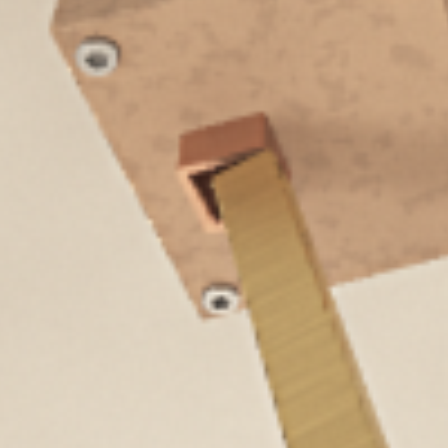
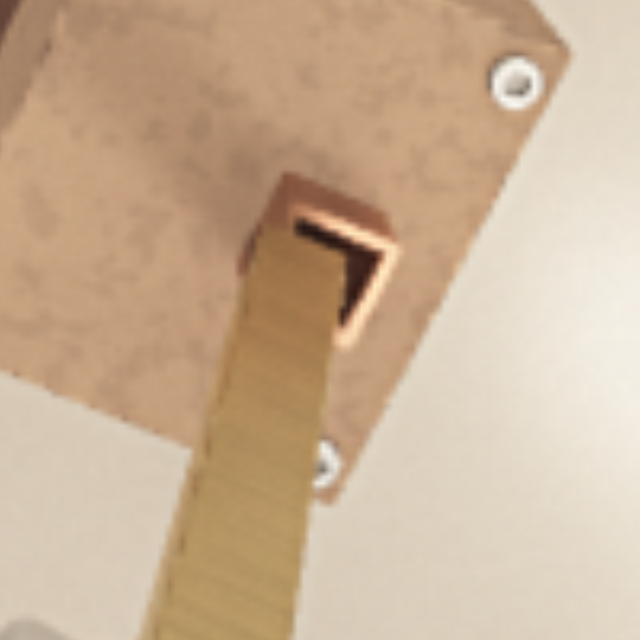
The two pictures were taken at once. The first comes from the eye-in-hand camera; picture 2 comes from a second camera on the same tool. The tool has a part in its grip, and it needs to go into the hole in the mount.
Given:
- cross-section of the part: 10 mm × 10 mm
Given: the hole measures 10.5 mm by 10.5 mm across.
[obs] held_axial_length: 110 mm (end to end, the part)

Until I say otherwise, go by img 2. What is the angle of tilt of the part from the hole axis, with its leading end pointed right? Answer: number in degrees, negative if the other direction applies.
+10.1
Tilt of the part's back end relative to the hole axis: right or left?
Left
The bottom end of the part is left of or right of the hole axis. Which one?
Left
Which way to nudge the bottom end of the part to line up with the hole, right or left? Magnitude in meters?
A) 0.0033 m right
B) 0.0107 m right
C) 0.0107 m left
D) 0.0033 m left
A
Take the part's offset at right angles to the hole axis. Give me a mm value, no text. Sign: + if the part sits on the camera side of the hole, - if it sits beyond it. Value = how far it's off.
1.3
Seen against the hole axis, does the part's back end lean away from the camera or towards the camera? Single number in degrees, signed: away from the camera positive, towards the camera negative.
-7.8
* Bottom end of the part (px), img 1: [253, 186]
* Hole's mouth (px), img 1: [234, 191]
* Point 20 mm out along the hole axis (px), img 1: [230, 287]
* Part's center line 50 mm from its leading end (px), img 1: [333, 433]
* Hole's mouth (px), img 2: [321, 276]
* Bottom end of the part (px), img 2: [292, 278]
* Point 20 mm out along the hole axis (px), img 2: [347, 368]
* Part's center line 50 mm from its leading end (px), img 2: [242, 505]
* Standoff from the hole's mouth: 0.0013 m
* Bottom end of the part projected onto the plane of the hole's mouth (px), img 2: [290, 272]
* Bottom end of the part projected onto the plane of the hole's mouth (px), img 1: [253, 180]
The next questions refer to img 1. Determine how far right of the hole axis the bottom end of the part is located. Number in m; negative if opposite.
+0.0028
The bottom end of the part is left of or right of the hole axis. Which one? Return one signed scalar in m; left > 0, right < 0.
-0.0028
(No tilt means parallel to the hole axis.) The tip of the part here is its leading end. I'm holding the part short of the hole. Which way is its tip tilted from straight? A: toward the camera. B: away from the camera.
B
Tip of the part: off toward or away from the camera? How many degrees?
Away, 5.0°
